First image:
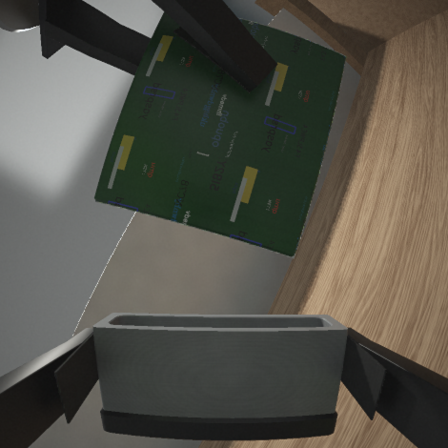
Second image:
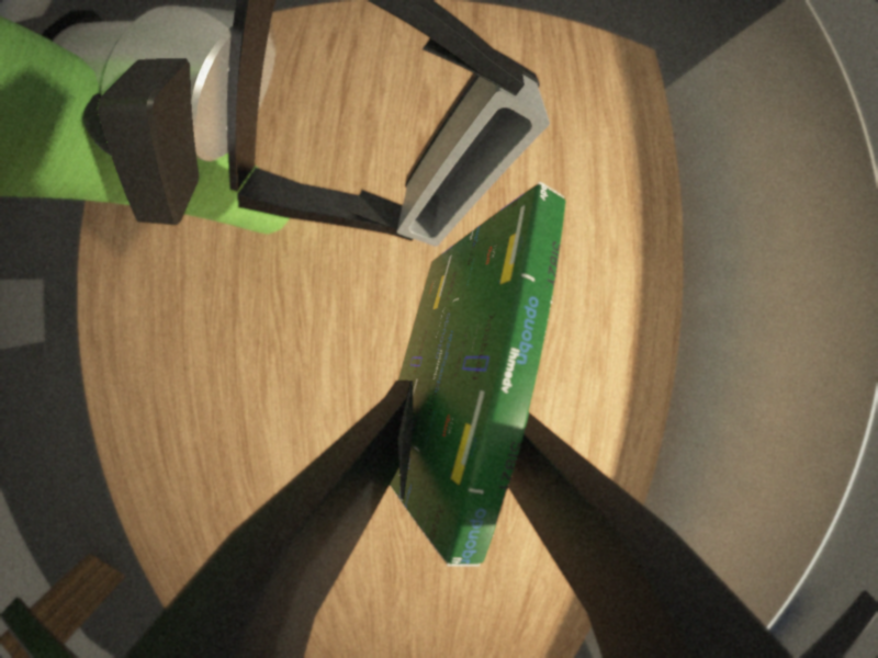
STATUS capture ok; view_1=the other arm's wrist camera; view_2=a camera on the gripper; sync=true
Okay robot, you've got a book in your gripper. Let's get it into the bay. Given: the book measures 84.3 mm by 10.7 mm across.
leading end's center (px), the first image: (193,227)
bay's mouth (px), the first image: (220,321)
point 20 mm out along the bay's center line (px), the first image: (220,271)
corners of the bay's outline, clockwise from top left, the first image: (106,324), (119,315), (321,316), (334,326)
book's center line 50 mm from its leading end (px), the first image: (228,113)
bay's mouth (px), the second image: (460,183)
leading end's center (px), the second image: (482,235)
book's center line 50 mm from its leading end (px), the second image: (449,366)
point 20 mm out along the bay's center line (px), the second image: (459,214)
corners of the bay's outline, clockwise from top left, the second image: (501,104), (535,124), (433,240), (407,230)
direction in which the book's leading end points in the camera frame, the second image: [0.25, -0.95, 0.18]
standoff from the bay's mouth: 37.4 mm
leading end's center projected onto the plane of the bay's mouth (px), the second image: (482,172)
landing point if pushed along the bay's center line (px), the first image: (193,318)
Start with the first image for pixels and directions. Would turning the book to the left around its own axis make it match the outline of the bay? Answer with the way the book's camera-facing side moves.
yes
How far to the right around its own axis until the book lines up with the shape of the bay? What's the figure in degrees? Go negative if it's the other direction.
-3
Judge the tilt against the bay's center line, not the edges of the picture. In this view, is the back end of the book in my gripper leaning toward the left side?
No
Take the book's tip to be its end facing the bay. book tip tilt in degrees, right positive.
-16
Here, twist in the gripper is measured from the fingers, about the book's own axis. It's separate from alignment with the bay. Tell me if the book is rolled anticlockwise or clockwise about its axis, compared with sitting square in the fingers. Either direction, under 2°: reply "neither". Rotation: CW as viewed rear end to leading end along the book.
clockwise
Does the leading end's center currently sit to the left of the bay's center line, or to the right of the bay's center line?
left
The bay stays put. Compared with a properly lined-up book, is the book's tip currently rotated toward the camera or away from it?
The tip is rotated 4° away from the camera.
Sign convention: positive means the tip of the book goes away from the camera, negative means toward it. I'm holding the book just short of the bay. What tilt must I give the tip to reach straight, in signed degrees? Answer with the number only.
-4
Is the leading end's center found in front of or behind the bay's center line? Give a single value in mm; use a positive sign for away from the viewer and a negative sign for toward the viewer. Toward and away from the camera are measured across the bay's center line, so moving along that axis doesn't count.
5.0
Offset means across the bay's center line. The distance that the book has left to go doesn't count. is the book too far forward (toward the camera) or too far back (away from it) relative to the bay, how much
too far back, 5.0 mm
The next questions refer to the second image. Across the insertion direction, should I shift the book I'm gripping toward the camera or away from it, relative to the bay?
I should shift it away from the camera.
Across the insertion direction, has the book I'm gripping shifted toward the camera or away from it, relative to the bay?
It has shifted toward the camera.
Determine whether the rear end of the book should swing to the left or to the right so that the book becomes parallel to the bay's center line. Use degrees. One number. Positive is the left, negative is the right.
-11
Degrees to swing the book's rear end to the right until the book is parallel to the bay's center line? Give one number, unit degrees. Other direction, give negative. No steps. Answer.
11
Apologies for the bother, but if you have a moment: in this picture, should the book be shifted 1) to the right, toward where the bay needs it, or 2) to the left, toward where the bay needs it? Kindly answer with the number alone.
2
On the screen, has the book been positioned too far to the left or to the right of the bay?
It has been positioned too far to the right.
